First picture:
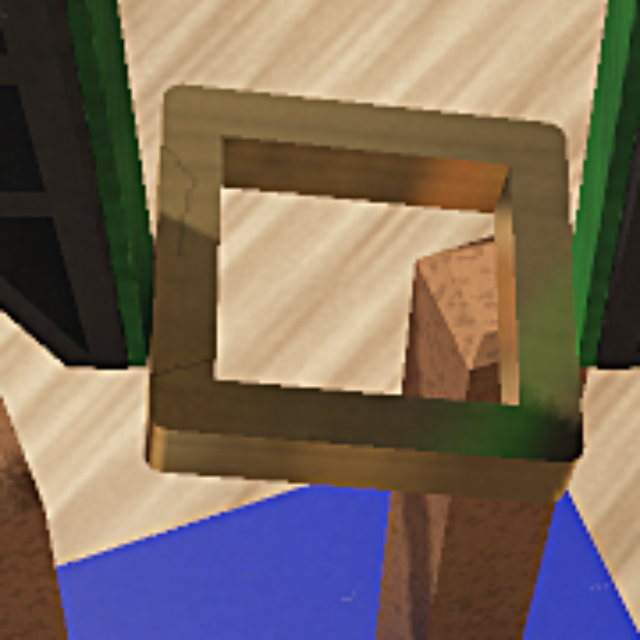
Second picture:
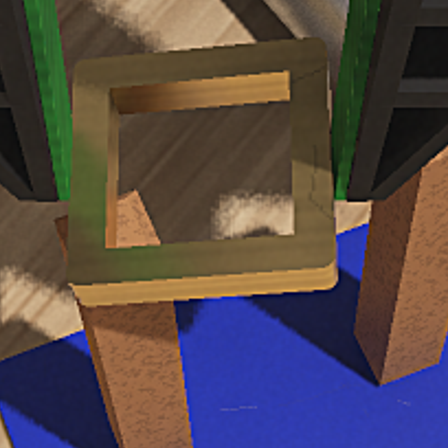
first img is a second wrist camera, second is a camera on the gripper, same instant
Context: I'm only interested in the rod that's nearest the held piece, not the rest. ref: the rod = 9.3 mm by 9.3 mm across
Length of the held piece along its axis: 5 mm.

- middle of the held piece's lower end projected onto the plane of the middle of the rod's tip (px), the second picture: x=206, y=194
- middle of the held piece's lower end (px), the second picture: x=205, y=184
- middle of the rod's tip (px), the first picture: x=509, y=281
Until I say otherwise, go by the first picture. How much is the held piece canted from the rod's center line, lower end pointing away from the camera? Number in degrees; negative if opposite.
-2.6
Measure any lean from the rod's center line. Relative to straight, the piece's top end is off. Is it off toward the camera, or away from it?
away
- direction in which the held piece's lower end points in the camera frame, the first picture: [-0.15, 0.43, 0.89]
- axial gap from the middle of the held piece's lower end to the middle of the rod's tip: 2 mm
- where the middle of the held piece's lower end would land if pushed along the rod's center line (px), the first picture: x=355, y=333
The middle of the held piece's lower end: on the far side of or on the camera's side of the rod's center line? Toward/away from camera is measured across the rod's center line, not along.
camera's side
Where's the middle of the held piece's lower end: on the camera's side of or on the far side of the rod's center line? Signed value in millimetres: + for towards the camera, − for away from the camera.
5
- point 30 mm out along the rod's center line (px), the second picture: x=70, y=47
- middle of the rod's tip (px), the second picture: x=108, y=232
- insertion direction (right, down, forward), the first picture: [-0.04, 0.41, 0.91]
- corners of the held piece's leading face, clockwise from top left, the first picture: x=158, y=134, x=548, y=173, x=565, y=507, x=142, y=473
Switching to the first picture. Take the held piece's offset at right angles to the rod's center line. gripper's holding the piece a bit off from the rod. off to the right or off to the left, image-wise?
to the left
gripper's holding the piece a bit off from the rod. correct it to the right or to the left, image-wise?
to the right
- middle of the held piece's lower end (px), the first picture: x=356, y=315
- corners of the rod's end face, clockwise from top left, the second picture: x=69, y=218, x=127, y=197, x=149, y=247, x=90, y=268
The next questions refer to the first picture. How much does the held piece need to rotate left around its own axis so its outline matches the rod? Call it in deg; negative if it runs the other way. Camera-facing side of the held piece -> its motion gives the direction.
-21.8
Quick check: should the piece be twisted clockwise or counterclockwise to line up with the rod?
counterclockwise
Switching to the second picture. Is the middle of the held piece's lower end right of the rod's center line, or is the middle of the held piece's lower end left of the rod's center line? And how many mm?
11 mm right
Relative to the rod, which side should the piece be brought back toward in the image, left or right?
Left
